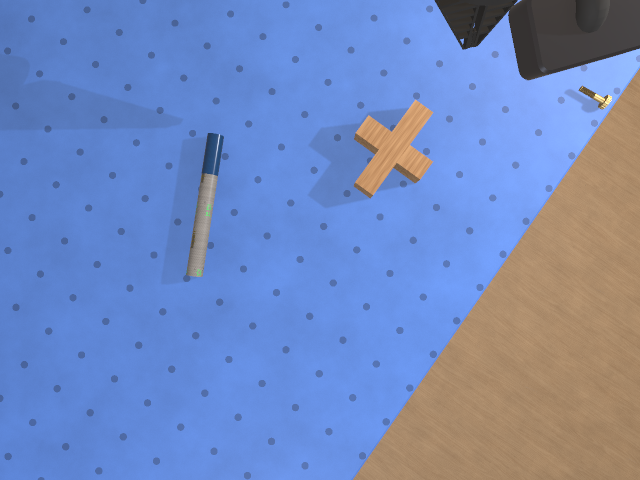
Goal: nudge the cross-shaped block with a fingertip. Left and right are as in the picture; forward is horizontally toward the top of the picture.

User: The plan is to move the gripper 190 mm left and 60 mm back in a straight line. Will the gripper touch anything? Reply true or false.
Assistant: false
